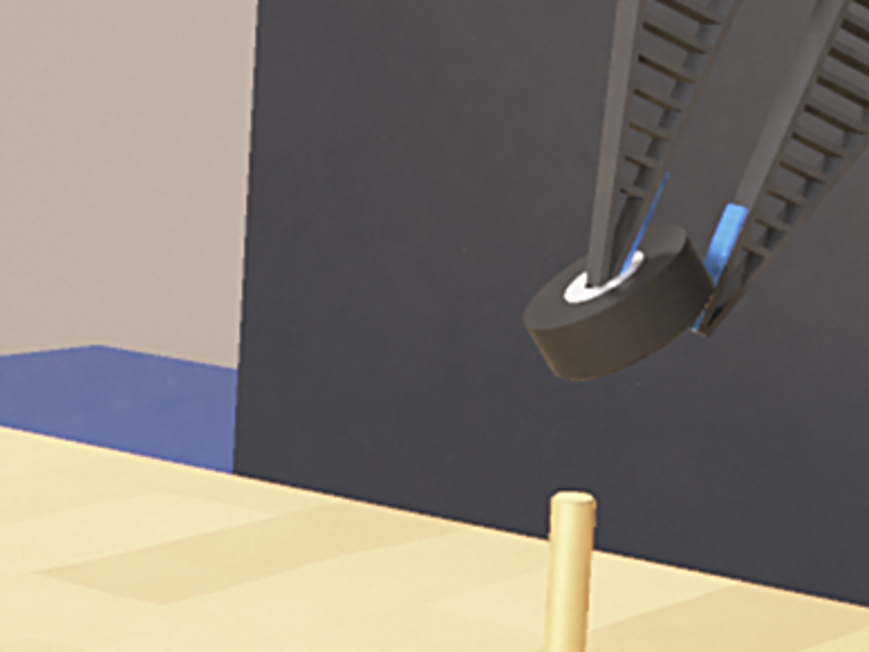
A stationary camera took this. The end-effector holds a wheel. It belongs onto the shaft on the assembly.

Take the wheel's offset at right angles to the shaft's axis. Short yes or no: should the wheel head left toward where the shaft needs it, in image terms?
Yes
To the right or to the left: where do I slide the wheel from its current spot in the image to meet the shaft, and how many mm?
To the left, 10.4 mm
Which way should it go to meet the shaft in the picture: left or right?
Left
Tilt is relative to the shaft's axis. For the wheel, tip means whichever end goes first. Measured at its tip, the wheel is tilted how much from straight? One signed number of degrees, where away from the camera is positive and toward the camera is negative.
+15°
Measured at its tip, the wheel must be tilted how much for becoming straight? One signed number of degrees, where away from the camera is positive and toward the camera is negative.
-15°
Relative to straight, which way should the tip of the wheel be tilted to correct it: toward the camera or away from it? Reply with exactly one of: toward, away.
toward
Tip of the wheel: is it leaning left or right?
Right.
